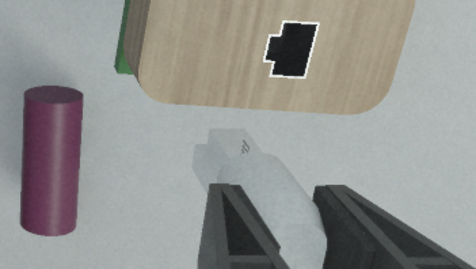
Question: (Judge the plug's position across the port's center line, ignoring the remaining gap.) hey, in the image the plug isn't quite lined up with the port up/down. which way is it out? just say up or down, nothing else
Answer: down

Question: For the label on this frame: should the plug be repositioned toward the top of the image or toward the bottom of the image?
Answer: Top

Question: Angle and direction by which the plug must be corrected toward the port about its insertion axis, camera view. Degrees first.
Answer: 3.3° clockwise

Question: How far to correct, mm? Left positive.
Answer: -24.7 mm
